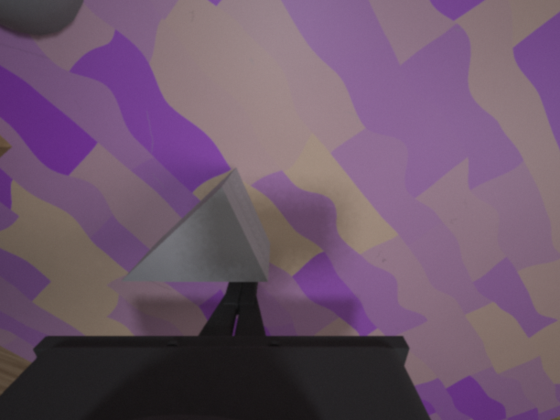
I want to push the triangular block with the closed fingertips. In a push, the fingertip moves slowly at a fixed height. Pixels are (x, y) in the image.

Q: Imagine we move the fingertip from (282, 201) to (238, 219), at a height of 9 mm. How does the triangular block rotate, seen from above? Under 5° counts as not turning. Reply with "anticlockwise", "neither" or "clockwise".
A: neither

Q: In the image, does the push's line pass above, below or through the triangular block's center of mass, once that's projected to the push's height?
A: Through it

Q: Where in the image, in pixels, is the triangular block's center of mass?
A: (212, 234)
